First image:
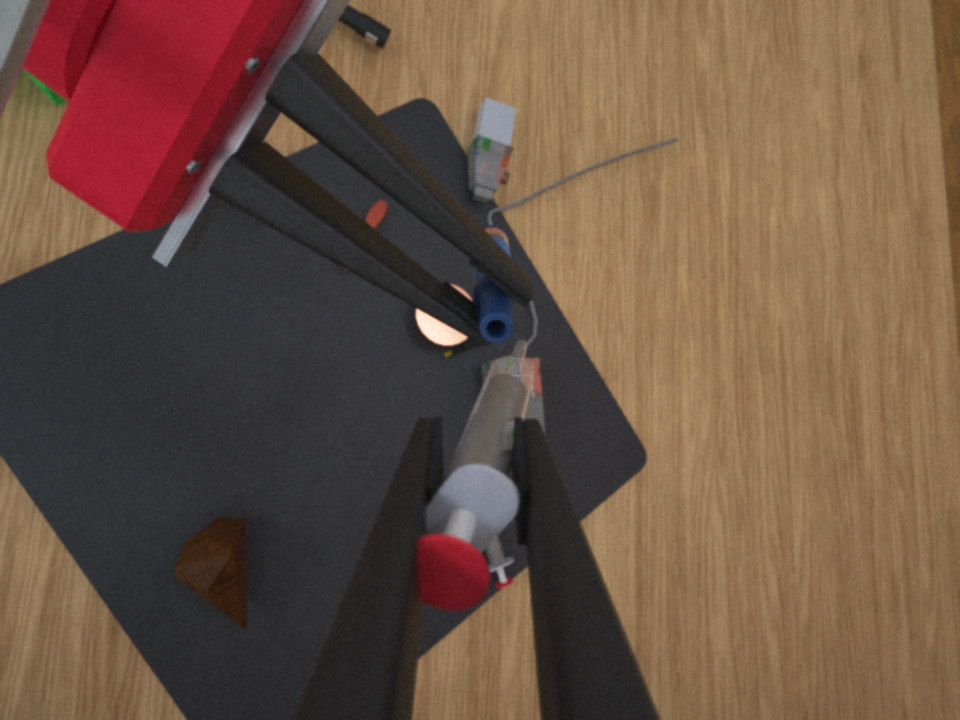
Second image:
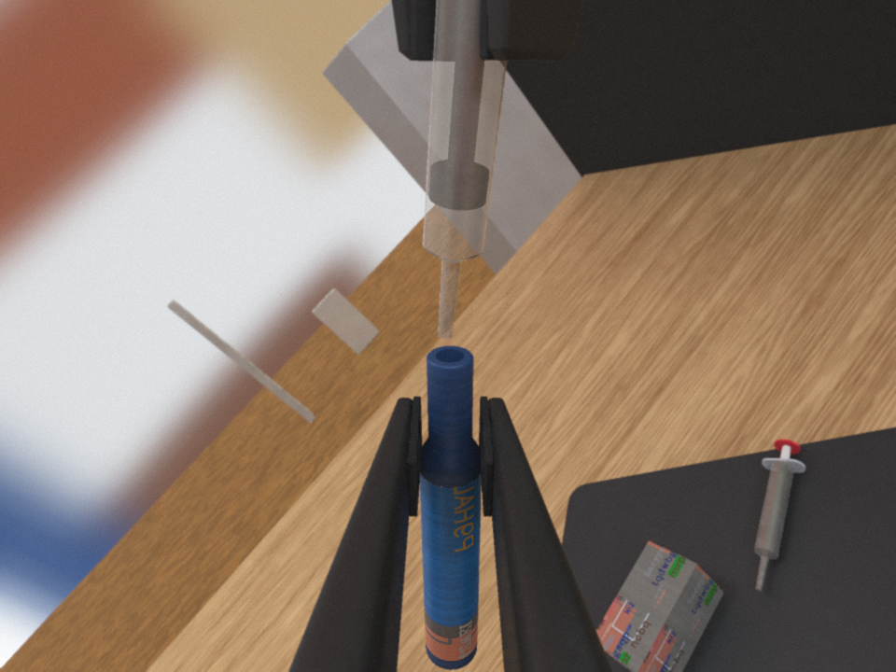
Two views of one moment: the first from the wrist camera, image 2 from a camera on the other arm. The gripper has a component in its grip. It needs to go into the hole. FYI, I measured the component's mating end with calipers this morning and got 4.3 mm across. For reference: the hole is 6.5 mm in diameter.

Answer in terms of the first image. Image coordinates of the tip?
(521, 344)

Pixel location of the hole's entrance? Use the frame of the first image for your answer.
(496, 329)

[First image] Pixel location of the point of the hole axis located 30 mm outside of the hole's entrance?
(498, 374)

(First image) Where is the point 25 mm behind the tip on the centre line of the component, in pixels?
(510, 378)

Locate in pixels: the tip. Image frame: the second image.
(445, 334)

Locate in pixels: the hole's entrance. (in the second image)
(449, 355)

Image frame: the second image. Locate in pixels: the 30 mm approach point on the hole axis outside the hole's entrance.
(449, 222)

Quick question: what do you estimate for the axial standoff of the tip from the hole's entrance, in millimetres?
0.5

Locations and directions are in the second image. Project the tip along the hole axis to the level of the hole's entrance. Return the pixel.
(445, 336)

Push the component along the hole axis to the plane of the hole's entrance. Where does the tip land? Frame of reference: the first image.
(521, 344)

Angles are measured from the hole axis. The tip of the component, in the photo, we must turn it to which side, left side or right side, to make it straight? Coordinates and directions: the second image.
right

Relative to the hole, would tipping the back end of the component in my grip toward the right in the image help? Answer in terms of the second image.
No

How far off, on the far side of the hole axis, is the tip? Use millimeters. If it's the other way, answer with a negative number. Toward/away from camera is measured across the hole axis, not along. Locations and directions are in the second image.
9.9

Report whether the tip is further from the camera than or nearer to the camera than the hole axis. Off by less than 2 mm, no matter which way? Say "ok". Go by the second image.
Further

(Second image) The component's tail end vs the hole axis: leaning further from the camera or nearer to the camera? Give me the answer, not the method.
Nearer

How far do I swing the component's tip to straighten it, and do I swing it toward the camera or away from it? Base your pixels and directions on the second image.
10°, toward the camera

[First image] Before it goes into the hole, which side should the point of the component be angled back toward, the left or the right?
It should be angled back toward the left.

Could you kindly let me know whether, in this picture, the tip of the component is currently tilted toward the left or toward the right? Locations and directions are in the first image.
The tip is tilted toward the right.
